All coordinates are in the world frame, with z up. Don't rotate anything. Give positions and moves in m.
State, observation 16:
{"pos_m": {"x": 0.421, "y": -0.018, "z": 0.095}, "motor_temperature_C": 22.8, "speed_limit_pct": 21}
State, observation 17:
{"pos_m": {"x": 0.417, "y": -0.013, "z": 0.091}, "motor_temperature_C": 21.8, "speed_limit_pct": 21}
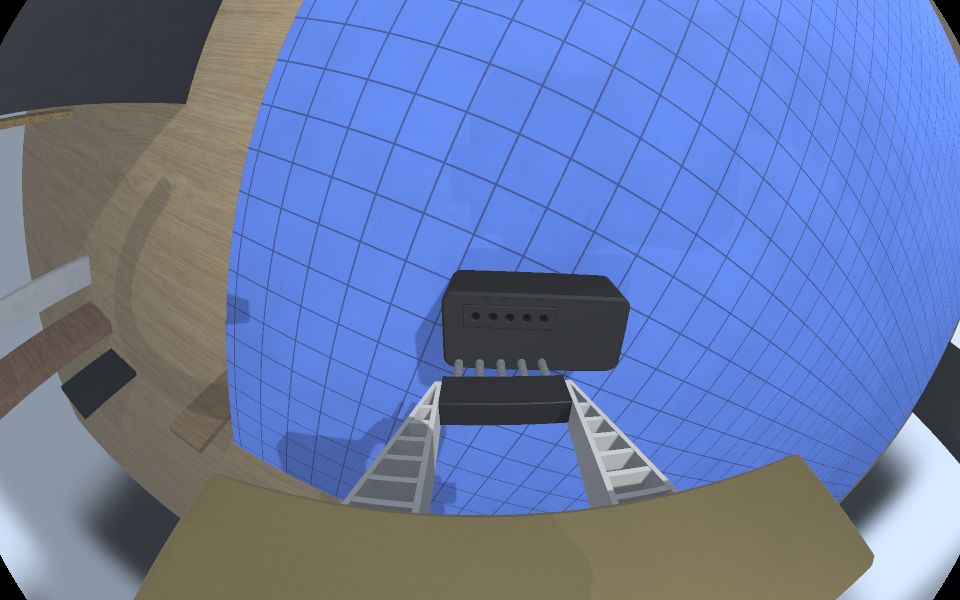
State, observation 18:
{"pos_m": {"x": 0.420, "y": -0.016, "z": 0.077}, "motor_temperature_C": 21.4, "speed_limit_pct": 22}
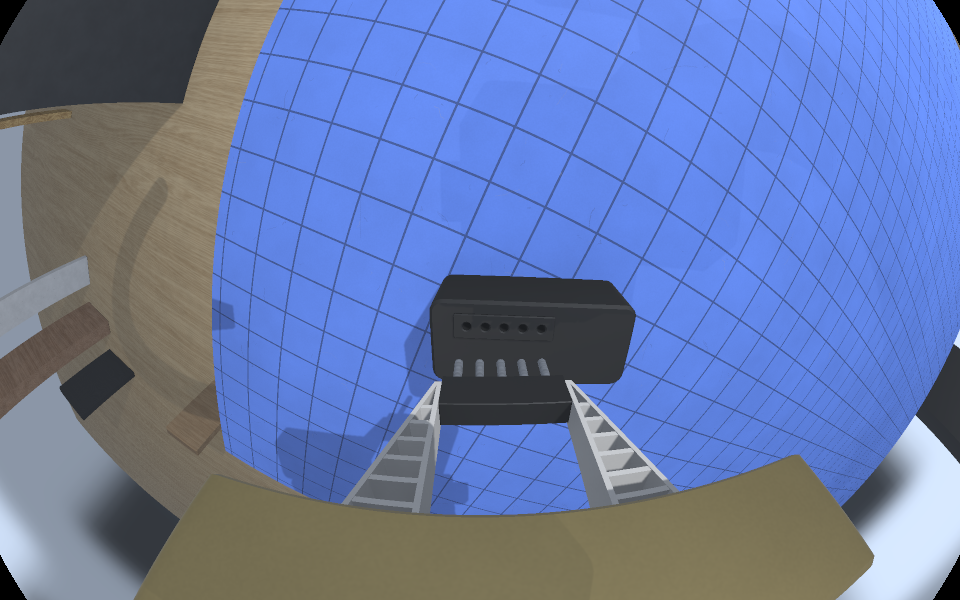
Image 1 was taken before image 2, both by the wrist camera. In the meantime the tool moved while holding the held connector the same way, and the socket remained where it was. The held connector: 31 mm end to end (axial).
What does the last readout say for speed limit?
22%
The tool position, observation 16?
{"x": 0.421, "y": -0.018, "z": 0.095}
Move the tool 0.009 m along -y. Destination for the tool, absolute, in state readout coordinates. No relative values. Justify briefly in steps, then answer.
Now at {"x": 0.420, "y": -0.016, "z": 0.077}
Move by {"x": 0.000, "y": -0.009, "z": 0.000}
x: 0.420 + 0.000 = 0.420
y: -0.016 - 0.009 = -0.025
z: 0.077 + 0.000 = 0.077
=> {"x": 0.420, "y": -0.025, "z": 0.077}
